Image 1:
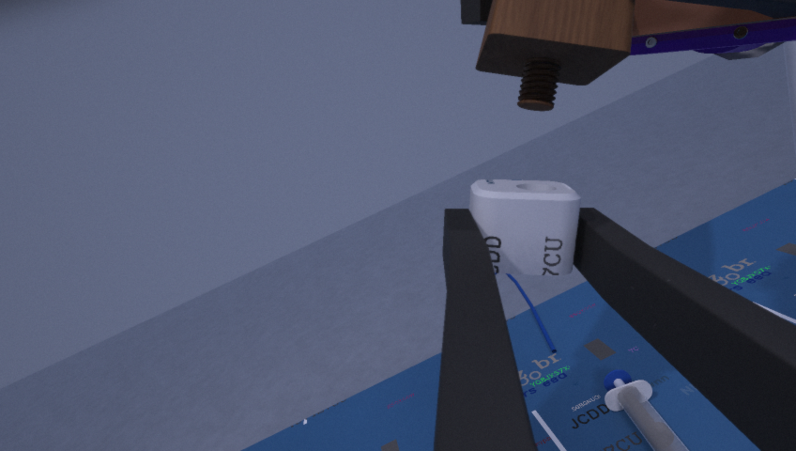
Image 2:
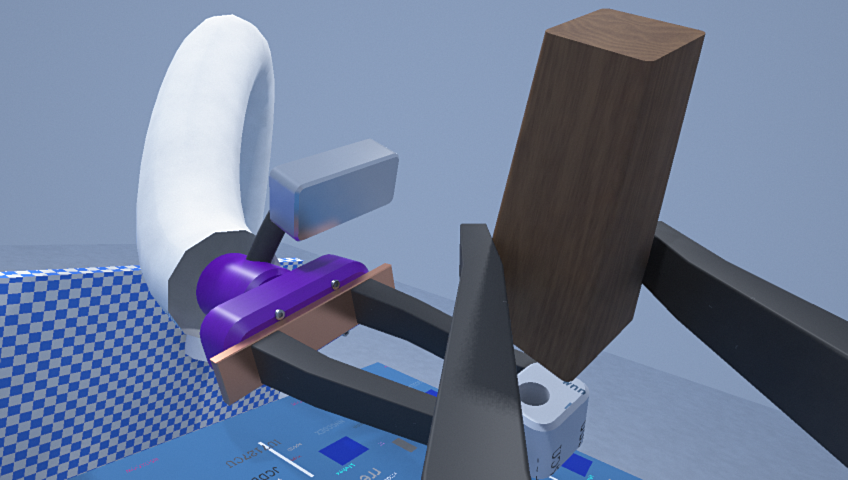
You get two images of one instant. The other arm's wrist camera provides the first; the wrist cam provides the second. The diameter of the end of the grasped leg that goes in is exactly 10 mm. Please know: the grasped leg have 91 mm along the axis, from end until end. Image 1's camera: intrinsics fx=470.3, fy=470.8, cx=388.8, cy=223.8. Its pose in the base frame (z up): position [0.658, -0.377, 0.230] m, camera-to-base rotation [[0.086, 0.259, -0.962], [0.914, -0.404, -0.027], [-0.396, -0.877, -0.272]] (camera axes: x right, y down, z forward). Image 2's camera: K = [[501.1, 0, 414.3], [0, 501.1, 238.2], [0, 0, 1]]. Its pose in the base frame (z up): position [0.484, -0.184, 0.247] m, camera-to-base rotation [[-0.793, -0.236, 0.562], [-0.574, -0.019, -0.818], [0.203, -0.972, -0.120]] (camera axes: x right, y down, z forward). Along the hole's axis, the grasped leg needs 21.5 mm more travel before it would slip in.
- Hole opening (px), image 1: x=536, y=187
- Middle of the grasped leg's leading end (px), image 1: x=534, y=107
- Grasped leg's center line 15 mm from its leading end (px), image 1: x=545, y=51
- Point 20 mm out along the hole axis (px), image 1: x=543, y=113
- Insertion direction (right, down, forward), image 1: [-0.01, 0.96, 0.26]
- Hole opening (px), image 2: x=532, y=393
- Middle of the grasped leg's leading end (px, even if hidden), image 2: x=545, y=340
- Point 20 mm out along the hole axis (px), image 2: x=536, y=343
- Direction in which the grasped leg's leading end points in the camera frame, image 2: [0.01, 0.76, 0.65]
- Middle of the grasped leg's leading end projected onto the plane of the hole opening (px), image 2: x=541, y=393
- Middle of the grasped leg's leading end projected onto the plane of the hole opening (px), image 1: x=527, y=185
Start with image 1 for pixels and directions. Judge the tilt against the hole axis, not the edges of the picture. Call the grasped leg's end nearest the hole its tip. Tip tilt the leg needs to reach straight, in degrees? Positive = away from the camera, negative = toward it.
+13°
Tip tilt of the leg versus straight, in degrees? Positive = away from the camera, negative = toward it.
-13°
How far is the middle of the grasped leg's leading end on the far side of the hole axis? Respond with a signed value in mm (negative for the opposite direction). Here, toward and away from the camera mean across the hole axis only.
2
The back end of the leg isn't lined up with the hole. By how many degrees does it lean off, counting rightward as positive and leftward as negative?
+5°
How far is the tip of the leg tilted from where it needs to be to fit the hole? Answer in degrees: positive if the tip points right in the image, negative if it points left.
-5°
